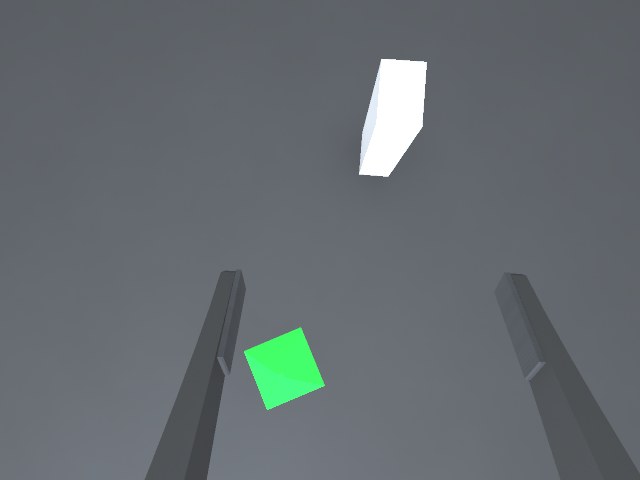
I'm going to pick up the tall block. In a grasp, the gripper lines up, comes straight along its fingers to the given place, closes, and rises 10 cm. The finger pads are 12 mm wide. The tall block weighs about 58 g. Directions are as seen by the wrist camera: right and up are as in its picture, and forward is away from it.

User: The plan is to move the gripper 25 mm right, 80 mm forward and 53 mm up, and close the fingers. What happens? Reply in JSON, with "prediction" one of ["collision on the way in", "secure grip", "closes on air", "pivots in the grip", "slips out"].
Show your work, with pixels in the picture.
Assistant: Open fingertips: (311, 175) and (477, 176)
Their height above the table: 47 mm
Way in: clear.
Between the pads: nothing. They close 9 mm short of it.
Answer: {"prediction": "closes on air"}
